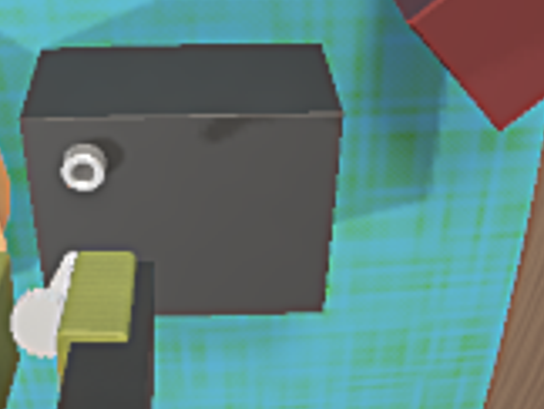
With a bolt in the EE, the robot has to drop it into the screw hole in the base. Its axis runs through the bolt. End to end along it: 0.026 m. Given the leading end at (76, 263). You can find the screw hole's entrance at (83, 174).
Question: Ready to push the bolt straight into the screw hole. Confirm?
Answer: Not yet. Tilt the bolt's back end 10 deg right and 12 deg to the far side, pivoting on its leading end. Move the bolt 1 mm left and 4 mm to the near side. Then slide it straight in.
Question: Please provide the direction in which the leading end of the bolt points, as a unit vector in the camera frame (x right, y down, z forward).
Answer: [0.13, -0.36, 0.92]
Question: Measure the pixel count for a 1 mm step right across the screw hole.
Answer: 4.5
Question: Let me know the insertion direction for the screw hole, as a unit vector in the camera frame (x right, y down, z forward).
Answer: [0.01, -0.58, 0.82]
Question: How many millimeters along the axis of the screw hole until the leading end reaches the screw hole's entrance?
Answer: 25 mm
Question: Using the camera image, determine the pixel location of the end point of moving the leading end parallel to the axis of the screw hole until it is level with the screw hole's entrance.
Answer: (86, 190)
